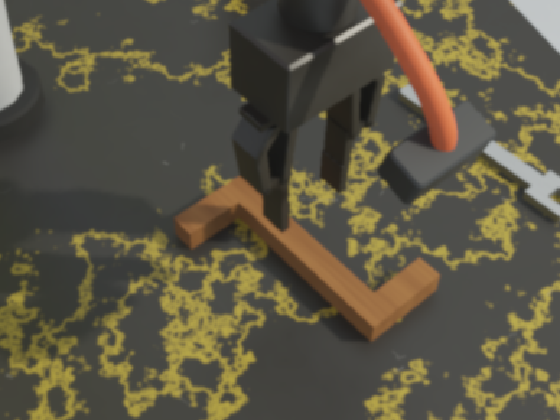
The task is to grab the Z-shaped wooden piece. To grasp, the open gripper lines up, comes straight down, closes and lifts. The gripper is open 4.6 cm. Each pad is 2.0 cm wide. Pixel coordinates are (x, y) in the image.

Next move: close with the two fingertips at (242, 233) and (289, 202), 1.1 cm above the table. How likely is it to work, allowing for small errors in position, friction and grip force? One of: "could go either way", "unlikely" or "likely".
likely
